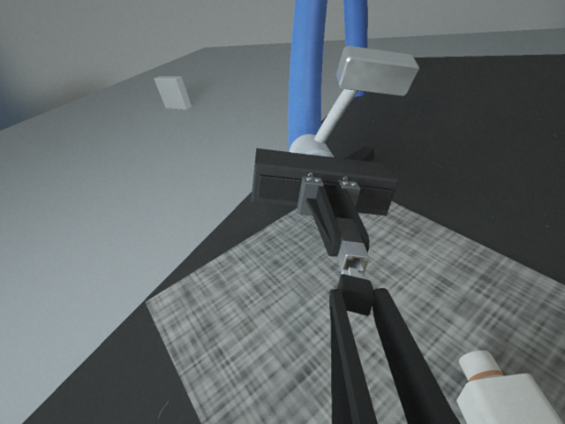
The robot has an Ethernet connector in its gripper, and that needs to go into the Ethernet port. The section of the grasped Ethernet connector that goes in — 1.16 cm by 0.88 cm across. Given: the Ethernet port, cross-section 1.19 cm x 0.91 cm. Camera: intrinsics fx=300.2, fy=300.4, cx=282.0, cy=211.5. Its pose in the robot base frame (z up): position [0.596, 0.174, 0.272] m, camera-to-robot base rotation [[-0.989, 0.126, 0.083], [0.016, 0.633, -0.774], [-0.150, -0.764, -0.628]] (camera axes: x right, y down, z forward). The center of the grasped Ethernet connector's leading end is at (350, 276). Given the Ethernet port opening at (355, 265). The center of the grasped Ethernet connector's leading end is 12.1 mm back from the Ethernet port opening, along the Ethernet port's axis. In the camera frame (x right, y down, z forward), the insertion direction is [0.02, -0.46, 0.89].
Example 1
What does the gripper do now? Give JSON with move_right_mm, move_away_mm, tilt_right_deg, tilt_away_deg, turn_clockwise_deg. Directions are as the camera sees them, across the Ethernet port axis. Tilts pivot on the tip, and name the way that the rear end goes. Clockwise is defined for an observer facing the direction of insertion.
{"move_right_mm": 4.6, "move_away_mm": 2.6, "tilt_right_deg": 1, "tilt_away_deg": 19, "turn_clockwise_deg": -2}
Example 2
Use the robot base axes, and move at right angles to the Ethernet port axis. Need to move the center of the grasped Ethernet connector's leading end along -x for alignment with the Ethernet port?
Yes
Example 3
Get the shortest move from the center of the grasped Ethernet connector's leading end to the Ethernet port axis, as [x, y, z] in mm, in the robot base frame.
[-5.0, 0.4, -1.7]
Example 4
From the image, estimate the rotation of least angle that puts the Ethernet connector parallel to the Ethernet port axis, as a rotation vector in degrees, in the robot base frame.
[-19, -1, 4]
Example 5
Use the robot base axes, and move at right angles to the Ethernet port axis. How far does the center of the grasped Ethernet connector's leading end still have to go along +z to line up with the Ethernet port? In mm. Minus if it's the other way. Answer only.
-1.7
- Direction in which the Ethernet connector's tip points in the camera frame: [0.14, -0.16, 0.98]
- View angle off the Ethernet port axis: 39.0°
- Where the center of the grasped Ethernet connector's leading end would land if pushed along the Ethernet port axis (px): (347, 264)
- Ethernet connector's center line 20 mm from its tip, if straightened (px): (357, 300)
